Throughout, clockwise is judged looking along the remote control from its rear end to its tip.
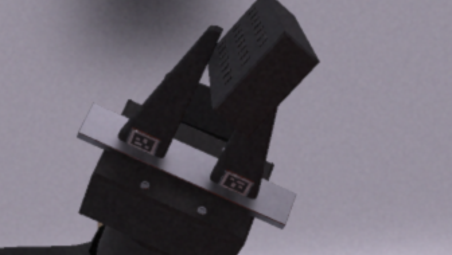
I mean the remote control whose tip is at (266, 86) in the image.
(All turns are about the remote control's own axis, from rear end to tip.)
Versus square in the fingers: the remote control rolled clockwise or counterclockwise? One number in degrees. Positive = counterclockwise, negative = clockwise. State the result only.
18
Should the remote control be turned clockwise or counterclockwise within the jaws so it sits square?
Clockwise
